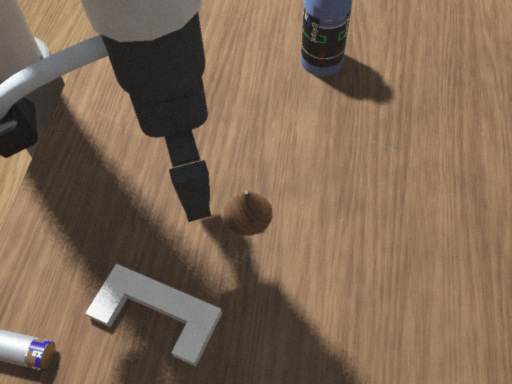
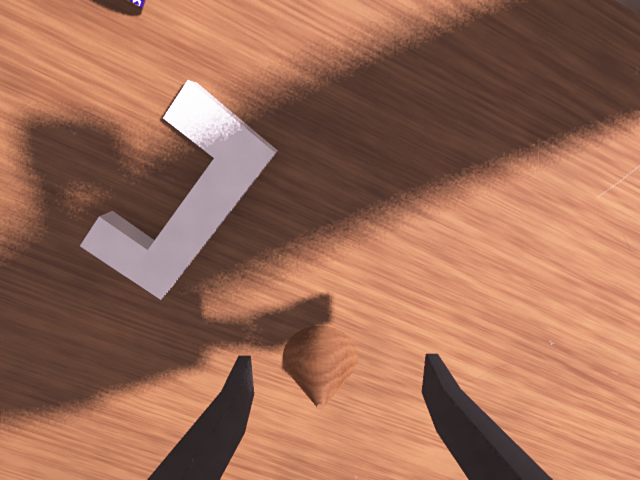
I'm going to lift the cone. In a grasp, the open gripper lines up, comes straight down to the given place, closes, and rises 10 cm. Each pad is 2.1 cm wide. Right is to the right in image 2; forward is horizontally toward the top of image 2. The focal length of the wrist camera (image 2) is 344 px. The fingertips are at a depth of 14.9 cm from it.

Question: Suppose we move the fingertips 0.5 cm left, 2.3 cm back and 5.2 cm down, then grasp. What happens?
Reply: The fingers miss it, and close on air.

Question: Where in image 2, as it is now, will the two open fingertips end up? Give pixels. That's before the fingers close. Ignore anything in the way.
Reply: (262, 346) and (385, 344)

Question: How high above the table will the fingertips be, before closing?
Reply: 2.5 cm
